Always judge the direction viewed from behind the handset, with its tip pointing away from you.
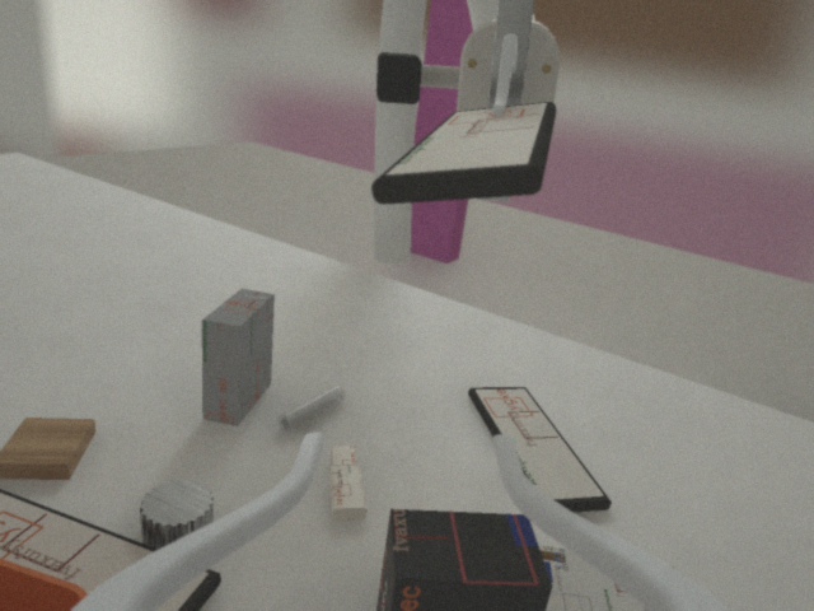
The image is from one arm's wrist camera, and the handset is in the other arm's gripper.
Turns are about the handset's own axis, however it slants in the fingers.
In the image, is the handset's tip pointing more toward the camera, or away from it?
Toward
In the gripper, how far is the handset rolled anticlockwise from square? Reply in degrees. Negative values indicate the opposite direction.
-11
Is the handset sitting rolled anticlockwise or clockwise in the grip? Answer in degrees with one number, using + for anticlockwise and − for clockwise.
-11
